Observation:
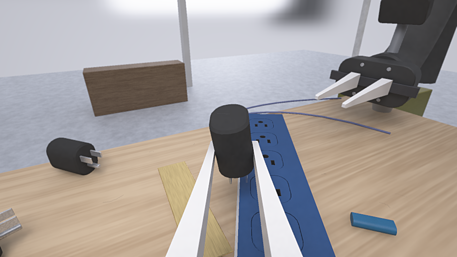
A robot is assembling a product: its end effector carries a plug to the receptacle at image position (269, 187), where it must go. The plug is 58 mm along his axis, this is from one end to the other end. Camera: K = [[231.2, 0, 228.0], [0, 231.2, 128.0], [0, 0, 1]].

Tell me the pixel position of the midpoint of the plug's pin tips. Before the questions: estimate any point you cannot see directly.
(238, 176)
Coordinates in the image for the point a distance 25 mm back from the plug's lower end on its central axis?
(234, 152)
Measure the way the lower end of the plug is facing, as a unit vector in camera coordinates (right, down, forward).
[0.14, 0.81, 0.56]
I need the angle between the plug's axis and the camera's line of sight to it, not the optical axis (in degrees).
43.9
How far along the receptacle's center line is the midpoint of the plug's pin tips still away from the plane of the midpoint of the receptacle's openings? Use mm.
12.1 mm
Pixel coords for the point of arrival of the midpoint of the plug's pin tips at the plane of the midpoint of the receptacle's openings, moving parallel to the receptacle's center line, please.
(238, 187)
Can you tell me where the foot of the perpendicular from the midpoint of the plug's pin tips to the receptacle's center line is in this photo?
(270, 176)
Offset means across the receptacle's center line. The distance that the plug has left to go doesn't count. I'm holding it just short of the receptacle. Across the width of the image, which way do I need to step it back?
To the right.
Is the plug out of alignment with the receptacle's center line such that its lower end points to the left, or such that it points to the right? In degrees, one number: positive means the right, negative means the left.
6.3
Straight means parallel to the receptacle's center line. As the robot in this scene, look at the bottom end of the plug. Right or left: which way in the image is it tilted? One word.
right
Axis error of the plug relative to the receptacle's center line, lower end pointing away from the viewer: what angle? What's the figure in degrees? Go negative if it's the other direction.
9.8
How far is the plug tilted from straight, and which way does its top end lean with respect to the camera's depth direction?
9.8 degrees, top end toward the camera
